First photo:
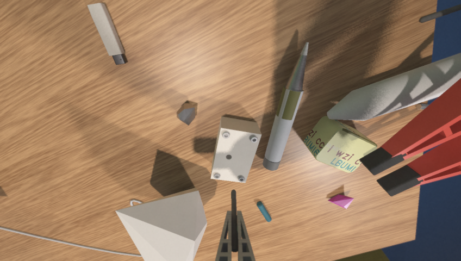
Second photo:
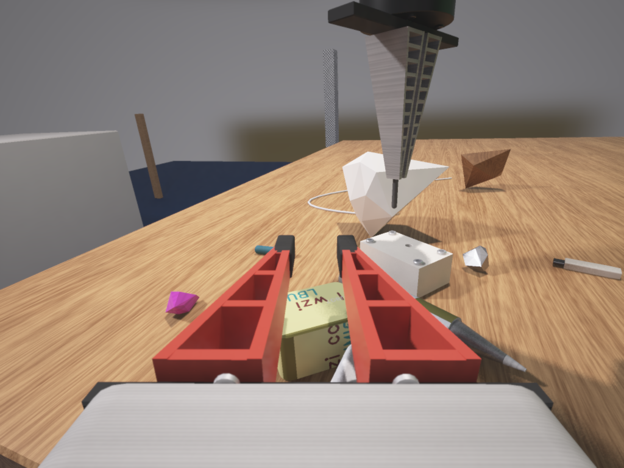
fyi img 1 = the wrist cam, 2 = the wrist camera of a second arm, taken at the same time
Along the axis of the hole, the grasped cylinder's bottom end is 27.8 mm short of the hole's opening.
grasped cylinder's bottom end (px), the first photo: (233, 190)
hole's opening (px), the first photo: (228, 157)
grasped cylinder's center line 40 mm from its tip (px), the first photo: (234, 241)
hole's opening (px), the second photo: (409, 245)
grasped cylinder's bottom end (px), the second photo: (394, 208)
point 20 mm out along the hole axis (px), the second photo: (410, 220)
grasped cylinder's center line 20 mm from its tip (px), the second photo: (395, 181)
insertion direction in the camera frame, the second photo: [0.05, 0.93, 0.38]
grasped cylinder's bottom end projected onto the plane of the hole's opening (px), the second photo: (392, 242)
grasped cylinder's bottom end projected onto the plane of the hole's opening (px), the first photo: (232, 167)

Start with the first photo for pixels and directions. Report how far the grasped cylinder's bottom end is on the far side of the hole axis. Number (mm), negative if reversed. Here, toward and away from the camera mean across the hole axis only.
12.7

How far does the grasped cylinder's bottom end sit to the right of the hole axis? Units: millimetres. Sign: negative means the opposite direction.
2.6

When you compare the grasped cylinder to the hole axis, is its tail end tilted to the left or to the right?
left

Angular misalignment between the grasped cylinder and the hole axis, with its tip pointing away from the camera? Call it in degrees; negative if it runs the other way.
-1

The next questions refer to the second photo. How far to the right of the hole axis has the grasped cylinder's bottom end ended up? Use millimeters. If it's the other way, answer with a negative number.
-12.5

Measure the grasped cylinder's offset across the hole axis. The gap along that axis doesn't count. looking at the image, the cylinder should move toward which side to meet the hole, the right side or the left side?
the right side
